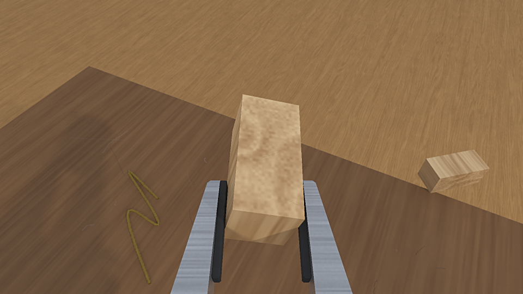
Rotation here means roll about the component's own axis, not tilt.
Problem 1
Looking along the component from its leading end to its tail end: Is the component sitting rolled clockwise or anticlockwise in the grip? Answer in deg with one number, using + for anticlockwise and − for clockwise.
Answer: 14
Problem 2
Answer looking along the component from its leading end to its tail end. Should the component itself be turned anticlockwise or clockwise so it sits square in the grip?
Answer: clockwise
